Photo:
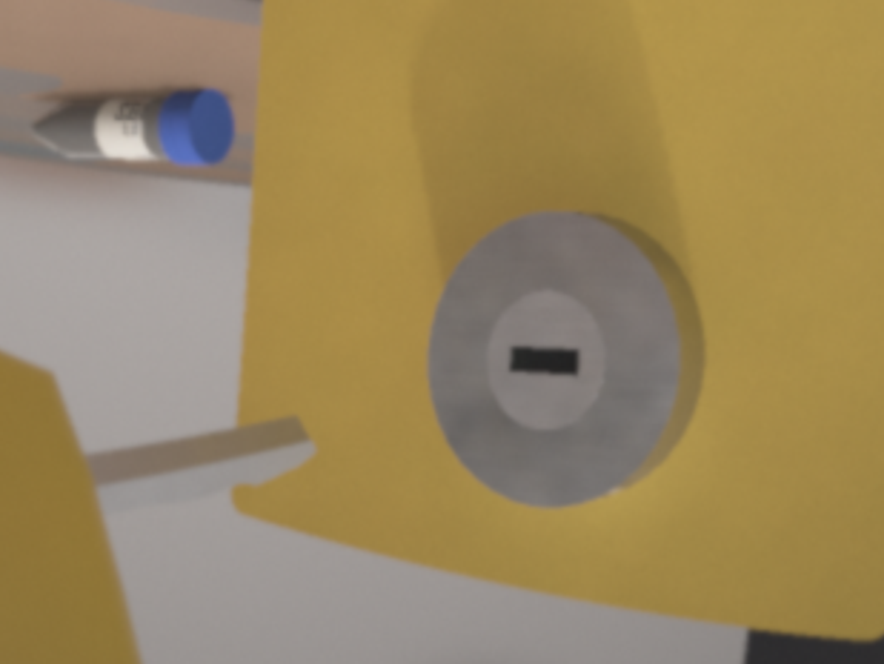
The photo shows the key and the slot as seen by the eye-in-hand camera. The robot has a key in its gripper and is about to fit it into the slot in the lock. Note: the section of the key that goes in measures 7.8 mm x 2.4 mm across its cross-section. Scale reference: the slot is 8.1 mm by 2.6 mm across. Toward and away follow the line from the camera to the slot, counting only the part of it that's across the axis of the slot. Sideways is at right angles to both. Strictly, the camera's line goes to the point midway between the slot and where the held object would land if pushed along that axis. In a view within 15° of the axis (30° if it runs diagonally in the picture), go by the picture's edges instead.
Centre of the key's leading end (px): x=301, y=445
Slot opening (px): x=544, y=360
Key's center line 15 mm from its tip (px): x=151, y=479
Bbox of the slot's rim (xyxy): [509, 345, 579, 375]
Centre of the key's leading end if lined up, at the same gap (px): x=328, y=380
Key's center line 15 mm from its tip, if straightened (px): x=144, y=458
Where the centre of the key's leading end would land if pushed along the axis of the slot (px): x=520, y=415

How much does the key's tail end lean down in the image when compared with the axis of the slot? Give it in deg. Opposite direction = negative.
6

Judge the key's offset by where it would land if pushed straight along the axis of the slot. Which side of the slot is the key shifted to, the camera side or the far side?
The far side, 3.5 mm.

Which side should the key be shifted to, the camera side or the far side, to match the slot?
The camera side, 3.5 mm.

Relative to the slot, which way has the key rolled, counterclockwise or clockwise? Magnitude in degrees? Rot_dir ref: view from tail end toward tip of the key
Counterclockwise, 39°

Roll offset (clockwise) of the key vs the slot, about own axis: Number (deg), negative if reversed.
-39

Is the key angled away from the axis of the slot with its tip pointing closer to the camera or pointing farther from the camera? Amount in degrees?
Farther, 3°
